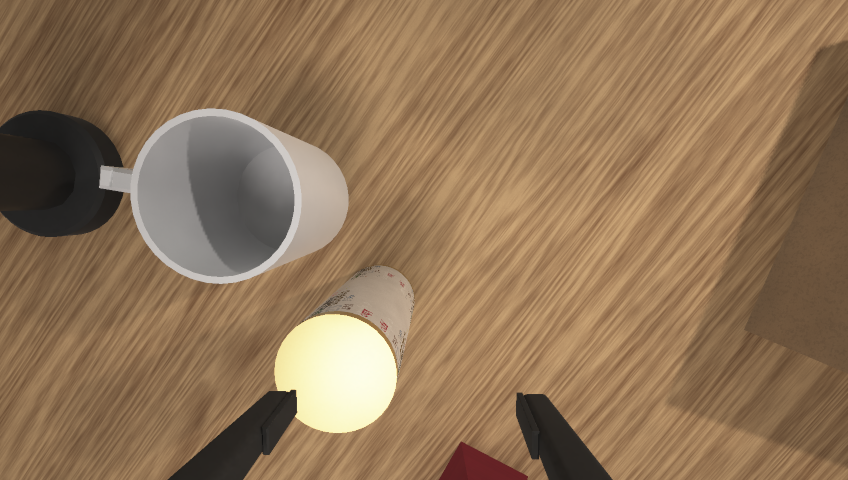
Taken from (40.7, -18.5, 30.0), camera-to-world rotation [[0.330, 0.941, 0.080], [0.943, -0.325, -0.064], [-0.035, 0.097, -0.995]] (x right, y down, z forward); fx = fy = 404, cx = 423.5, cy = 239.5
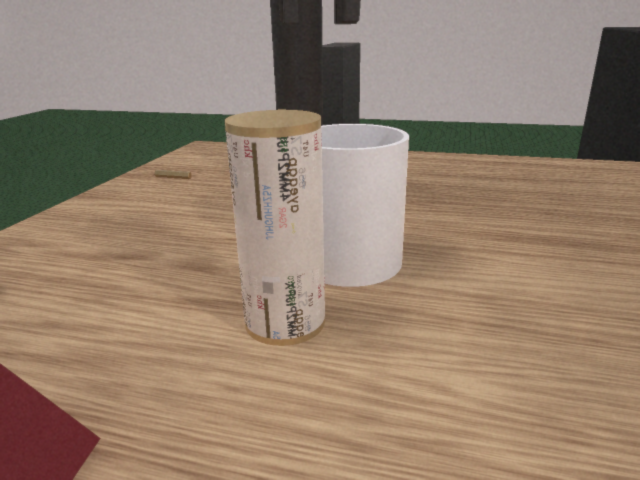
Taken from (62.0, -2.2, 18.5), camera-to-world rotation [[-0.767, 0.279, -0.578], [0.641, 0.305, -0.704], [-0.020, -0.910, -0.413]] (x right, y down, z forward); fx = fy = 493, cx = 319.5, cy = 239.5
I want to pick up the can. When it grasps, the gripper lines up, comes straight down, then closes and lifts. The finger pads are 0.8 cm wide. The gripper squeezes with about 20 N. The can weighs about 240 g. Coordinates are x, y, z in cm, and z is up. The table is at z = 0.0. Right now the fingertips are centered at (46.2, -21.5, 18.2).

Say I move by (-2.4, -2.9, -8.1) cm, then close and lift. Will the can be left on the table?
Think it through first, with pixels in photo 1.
Open fingertips: (282, 295) and (414, 295)
Their height above the table: 10.0 cm
Way in: clear.
The fingers overlap it by 3.4 cm from their tips.
They meet a corner or a slope.
That's too steep for friction to hold.
Answer: Yes

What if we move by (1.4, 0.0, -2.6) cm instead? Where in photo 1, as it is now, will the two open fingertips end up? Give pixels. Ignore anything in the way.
(334, 400) and (514, 402)

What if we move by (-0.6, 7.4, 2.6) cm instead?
(543, 337) and (844, 339)

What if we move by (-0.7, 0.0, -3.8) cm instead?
(324, 339) and (492, 340)

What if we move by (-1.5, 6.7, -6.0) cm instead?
(472, 257) and (626, 257)

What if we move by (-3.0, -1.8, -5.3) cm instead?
(277, 290) and (431, 290)

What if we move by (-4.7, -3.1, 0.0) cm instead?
(148, 289) and (367, 290)

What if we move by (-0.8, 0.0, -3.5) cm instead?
(320, 338) and (492, 339)

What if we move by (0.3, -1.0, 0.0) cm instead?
(270, 418) and (487, 421)
